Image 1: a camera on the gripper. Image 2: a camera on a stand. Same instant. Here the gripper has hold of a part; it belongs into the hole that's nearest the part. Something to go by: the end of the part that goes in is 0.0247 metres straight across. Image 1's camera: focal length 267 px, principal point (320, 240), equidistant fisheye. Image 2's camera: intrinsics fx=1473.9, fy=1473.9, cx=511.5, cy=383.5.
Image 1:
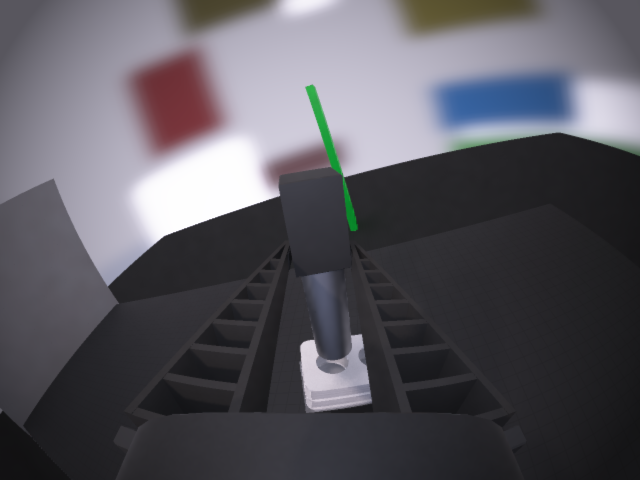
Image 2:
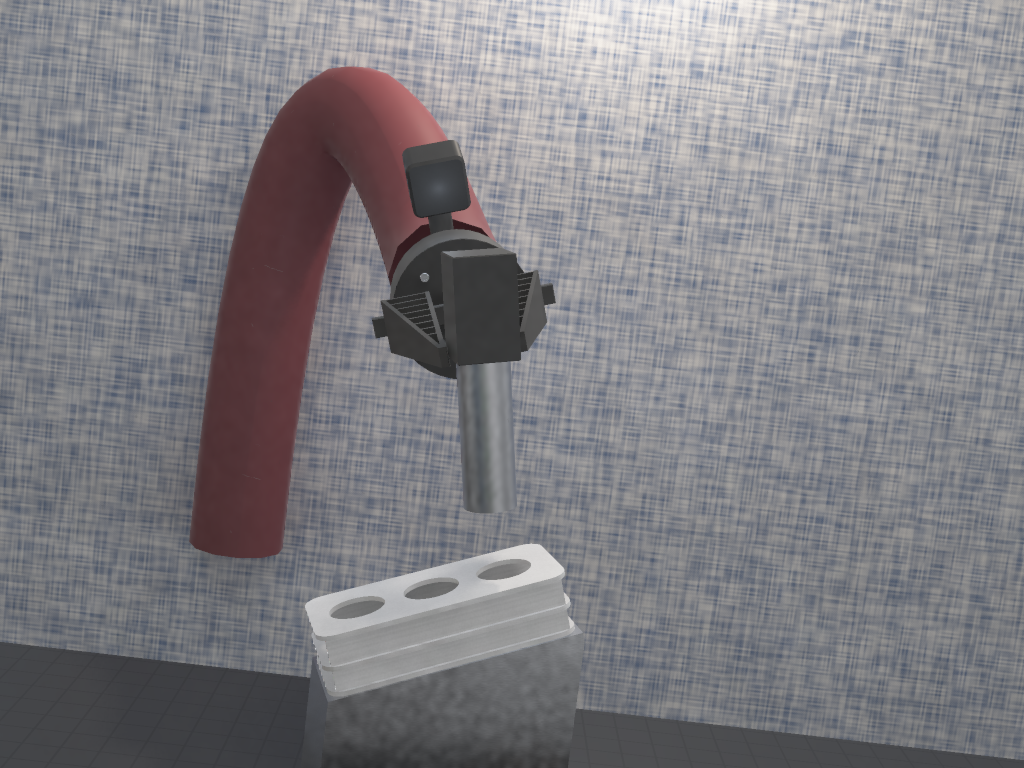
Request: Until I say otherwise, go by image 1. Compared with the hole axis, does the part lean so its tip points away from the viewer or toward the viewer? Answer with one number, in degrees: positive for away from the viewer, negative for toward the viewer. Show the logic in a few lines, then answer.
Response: Tip at (334, 347)
50 mm back along its center line: (325, 288)
If it were straight, that would be at (336, 287)
The difference has a component of 1.0 px toward the viewer
At about 0.93 px/mm, that's 1.0 / 0.93 = 1.1 mm
Its tail end leans asin(1.1 / 50) = 1° that way, so its tip points away from the viewer
Final answer: 1
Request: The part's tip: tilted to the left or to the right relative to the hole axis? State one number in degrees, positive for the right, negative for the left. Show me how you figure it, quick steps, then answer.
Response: Tip at (334, 347)
50 mm back along its center line: (325, 288)
If it were straight, that would be at (336, 287)
The difference has a component of 11.5 px to the left
At about 1.7 px/mm, that's 11.5 / 1.7 = 6.8 mm
Its tail end leans asin(6.8 / 50) = 8° that way, so its tip points to the right
Final answer: 8
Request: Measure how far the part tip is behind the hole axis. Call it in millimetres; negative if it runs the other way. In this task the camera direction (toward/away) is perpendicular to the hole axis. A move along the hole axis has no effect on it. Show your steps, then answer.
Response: Image 1: tip at (334, 347), hole at (332, 361)
Image 2: tip at (490, 506), hole at (503, 569)
Let g be the gap along the axis, d the offset away from image 1's camera, and s the offset to the right in image 1
s ≈ 0.8 mm
In image 1 it looks 10.3 mm out along the axis: 0.66 g + 0.75 d = 10.3
In image 2 it looks 29.5 mm out along the axis: 0.94 g - 0.33 d + 0.01 s = 29.5
Solving: g = 27.7 mm, d = -10.6 mm
Final answer: -10.6
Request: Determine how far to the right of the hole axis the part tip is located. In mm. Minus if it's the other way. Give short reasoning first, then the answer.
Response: Tip at (334, 347), hole at (332, 361)
Gap along the axis ≈ 27.6 mm
Pushed straight in, it lands at (332, 371)
Its miss has a component of 1.1 px to the right
Scale that way ≈ 1.3 px/mm
Offset = 1.1 / 1.3 = 0.8 mm
Final answer: 0.8
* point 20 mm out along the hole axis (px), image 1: (333, 344)
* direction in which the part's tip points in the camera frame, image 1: [0.14, 0.91, 0.39]
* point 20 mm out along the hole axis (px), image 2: (495, 528)
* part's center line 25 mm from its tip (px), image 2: (487, 453)
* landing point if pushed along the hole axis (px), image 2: (501, 562)
